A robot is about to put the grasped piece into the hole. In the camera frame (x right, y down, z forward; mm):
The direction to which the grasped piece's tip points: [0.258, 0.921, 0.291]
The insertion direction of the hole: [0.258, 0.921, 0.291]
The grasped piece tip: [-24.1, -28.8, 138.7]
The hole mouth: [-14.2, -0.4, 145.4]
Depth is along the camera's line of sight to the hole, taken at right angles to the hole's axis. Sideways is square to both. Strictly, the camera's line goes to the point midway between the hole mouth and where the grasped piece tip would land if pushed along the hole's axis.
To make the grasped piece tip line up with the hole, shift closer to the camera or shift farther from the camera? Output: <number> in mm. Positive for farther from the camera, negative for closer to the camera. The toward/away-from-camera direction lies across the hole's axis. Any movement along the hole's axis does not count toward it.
-2.4
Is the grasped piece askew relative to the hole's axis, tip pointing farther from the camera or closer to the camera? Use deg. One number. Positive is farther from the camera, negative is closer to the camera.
0.0
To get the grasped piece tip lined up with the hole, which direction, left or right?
Right
